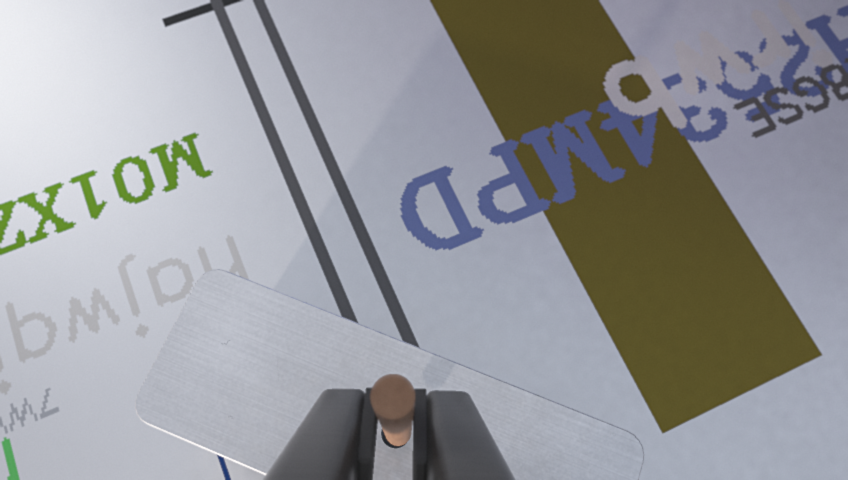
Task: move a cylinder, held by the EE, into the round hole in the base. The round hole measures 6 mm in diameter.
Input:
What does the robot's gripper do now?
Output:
Move the cylinder 0.06 cm left. Then push it straight in.
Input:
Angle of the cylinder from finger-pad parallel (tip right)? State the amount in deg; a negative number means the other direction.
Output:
-0.1
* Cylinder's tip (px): (398, 432)
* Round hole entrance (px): (395, 433)
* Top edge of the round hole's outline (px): (395, 418)
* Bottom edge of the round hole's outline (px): (395, 448)
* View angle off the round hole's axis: 3.9 deg
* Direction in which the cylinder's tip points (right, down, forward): [-0.02, 0.33, 0.94]
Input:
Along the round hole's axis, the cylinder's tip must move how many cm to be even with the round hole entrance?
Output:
Hard to tell from nearly end-on: roughly 0.00 to 1.40 cm. A look from the side would help.
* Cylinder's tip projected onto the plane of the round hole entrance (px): (398, 434)
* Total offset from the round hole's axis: 0.07 cm
